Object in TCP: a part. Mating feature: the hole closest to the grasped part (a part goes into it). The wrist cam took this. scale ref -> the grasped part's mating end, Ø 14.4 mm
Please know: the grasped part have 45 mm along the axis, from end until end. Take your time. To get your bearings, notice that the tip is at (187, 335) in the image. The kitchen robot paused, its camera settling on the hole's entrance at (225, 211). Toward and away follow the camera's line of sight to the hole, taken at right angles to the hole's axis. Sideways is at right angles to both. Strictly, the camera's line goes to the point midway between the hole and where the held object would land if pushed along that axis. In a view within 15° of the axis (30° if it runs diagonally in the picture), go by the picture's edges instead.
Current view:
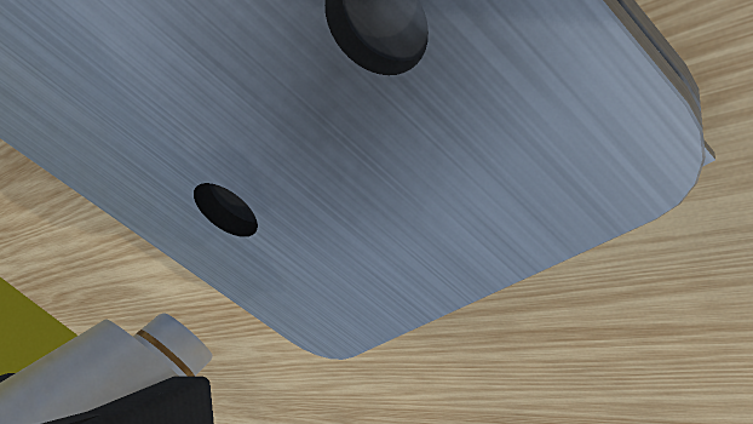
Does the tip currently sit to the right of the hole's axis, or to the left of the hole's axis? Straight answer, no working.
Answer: right
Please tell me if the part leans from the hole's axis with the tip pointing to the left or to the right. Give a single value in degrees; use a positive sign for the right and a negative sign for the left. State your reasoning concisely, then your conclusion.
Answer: Tip at (187, 335)
10 mm back along its center line: (144, 374)
If it were straight, that would be at (151, 377)
The difference has a component of 6.9 px to the left
At about 5.28 px/mm, that's 6.9 / 5.28 = 1.3 mm
Its rear end leans asin(1.3 / 10) = 7° that way, so its tip points to the right
=> 7
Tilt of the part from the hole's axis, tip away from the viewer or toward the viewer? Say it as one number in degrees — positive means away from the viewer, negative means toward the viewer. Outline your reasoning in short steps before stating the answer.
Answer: If it were straight, the part would be seen about 71° from end-on
It's seen about 83° from end-on
Its rear end leans 83 - 71 = 12° away from the viewer, so its tip points toward the viewer
=> -12
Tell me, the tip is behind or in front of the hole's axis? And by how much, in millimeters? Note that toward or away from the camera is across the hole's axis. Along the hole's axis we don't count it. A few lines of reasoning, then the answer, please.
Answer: Tip at (187, 335), hole at (225, 211)
Gap along the axis ≈ 24.2 mm
Pushed straight in, it lands at (257, 254)
Its miss has a component of 15.2 px away from the viewer
Scale that way ≈ 2.17 px/mm
Offset = 15.2 / 2.17 = 7.0 mm
=> 7.0 mm behind
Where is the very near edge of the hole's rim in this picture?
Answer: (237, 196)
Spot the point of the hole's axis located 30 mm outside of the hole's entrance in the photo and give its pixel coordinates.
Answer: (120, 314)
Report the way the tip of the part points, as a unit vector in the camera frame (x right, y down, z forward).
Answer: [0.50, -0.61, 0.62]
